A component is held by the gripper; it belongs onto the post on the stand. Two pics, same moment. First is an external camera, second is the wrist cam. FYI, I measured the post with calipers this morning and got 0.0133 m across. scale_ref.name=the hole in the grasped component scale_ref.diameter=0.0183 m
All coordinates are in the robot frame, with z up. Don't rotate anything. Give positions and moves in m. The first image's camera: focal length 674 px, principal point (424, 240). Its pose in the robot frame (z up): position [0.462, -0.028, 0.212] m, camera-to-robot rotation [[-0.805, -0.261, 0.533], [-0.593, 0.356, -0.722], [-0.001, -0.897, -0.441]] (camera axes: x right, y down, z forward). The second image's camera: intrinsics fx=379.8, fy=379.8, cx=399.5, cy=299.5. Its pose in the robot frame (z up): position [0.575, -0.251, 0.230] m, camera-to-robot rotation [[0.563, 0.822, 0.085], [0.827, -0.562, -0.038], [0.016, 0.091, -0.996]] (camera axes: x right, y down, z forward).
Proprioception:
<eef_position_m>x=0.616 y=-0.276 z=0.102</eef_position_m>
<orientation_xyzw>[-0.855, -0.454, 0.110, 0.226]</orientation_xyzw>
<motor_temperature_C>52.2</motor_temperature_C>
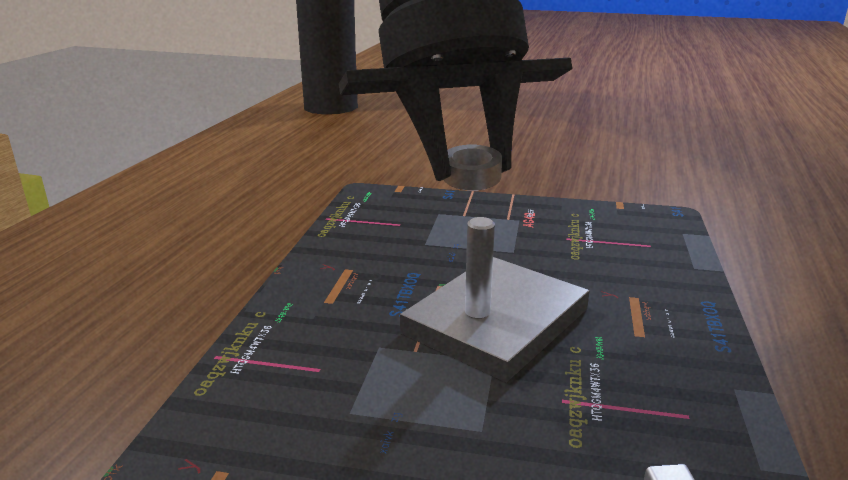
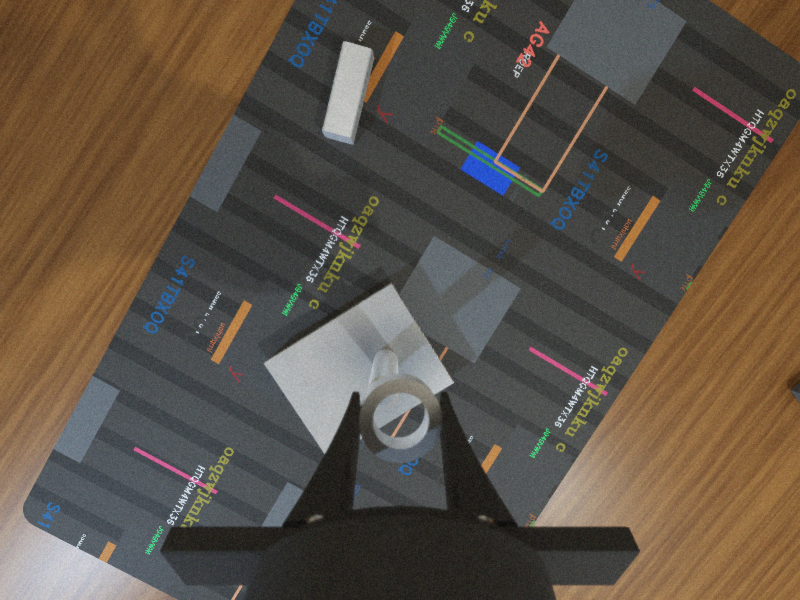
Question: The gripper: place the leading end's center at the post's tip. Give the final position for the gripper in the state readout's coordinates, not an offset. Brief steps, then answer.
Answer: Now at x=0.616 y=-0.276 z=0.102
Move by x=-0.003 y=-0.006 z=-0.024
x: 0.616 - 0.003 = 0.613
y: -0.276 - 0.006 = -0.282
z: 0.102 - 0.024 = 0.078
Answer: x=0.613 y=-0.282 z=0.078
